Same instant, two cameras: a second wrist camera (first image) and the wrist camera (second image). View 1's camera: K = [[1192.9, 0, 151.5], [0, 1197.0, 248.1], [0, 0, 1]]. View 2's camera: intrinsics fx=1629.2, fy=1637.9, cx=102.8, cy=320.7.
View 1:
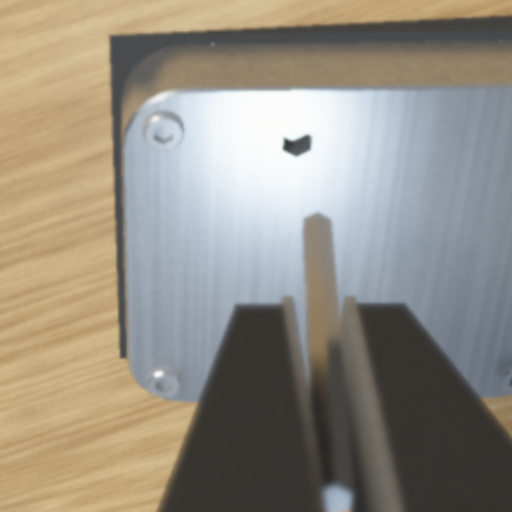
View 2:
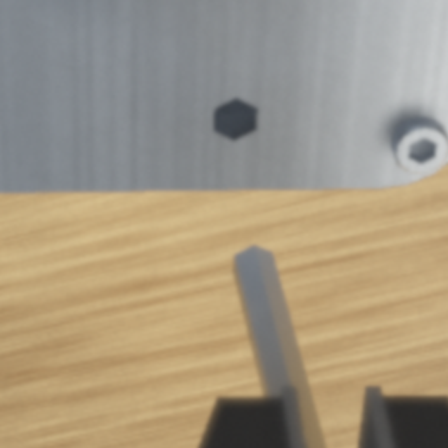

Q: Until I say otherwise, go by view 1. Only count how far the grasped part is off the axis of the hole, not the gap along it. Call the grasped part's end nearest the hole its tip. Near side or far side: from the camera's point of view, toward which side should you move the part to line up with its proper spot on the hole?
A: Far side
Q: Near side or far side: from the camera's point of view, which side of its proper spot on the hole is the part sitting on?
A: Near side
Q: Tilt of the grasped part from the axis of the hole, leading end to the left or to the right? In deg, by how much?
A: Right, 4°
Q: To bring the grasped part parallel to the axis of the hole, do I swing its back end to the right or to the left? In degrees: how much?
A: Right, 4°
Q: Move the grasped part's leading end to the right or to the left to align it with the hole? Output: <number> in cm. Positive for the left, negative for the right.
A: 0.04
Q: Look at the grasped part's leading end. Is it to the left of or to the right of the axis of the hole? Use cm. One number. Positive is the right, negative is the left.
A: 0.04
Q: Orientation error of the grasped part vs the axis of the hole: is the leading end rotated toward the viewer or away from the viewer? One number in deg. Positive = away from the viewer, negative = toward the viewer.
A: 7
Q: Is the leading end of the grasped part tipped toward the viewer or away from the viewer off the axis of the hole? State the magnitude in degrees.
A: Away, 7°
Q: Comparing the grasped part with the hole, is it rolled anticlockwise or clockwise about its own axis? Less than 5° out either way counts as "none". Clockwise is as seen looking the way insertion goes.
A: none
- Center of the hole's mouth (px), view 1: (297,143)
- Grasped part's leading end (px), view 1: (316,224)
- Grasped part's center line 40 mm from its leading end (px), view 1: (330,459)
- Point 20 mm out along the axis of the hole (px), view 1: (315,237)
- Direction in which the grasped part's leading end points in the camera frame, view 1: [0.09, -0.53, 0.85]
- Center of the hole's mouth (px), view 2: (235,119)
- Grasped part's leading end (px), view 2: (252,259)
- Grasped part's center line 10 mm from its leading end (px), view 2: (274,344)
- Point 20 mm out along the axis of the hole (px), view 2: (253,244)
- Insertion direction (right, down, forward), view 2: [-0.01, -0.61, 0.79]
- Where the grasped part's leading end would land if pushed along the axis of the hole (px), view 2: (234,135)
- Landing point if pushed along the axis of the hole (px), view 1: (298,132)
